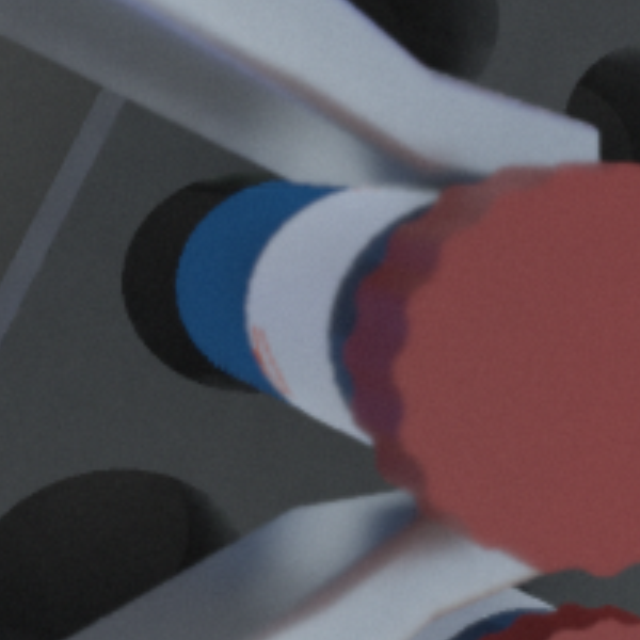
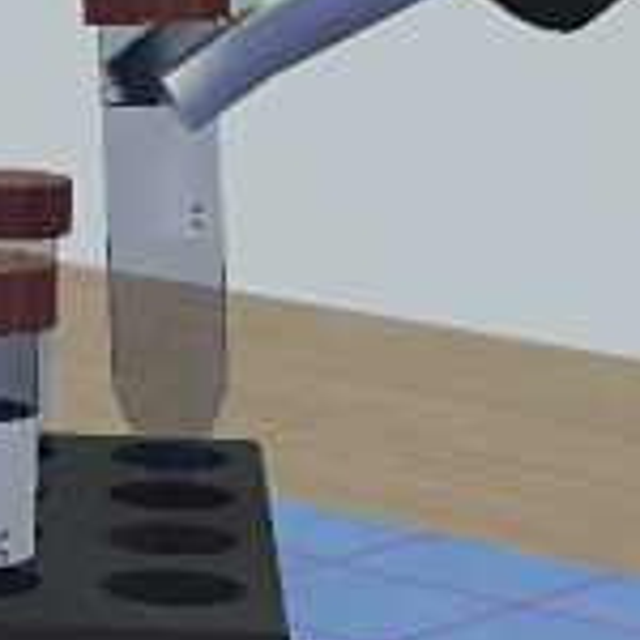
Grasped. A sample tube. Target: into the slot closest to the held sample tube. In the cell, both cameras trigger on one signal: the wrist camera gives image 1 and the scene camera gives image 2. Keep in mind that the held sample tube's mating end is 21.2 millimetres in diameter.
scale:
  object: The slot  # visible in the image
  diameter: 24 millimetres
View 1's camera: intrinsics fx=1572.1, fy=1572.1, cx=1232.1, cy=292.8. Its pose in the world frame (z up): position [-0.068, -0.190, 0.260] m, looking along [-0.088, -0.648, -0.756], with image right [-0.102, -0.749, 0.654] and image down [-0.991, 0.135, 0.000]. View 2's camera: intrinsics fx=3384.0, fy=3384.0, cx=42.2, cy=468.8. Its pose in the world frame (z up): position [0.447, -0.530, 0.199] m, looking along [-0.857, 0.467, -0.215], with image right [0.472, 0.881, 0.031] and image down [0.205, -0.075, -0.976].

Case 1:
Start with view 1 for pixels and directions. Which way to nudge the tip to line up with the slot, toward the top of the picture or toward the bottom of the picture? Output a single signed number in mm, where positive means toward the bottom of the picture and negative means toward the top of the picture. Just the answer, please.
1

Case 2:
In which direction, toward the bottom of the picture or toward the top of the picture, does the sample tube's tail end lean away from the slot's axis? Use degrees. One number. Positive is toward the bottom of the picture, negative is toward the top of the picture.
4

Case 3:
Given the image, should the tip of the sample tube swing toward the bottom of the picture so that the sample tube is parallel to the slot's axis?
yes

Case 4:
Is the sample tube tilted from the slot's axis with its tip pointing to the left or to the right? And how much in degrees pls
3° left

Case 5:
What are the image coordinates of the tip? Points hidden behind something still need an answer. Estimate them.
(256, 272)

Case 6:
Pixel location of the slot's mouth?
(256, 282)

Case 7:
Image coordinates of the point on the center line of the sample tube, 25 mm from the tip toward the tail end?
(319, 290)

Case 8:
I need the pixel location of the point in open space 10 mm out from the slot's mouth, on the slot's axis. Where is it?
(274, 281)

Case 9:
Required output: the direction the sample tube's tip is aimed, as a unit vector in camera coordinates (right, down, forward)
[-0.69, -0.08, 0.72]

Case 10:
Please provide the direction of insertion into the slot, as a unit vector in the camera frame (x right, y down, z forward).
[-0.65, 0.00, 0.76]

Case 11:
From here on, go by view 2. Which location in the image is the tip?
(174, 490)

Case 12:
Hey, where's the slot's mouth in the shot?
(171, 495)

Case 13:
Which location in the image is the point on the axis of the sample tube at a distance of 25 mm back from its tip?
(169, 354)

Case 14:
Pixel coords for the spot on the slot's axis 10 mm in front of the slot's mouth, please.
(173, 442)

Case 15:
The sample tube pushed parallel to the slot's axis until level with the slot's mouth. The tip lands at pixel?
(174, 496)

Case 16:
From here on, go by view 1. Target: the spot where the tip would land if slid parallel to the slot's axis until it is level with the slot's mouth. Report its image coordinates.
(254, 273)

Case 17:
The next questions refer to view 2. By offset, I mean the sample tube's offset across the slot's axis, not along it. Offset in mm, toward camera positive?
1 mm

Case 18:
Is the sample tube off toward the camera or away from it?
toward

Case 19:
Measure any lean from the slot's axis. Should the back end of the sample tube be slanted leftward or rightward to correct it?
It should be slanted rightward.

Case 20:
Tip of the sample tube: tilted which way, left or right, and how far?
4° to the right
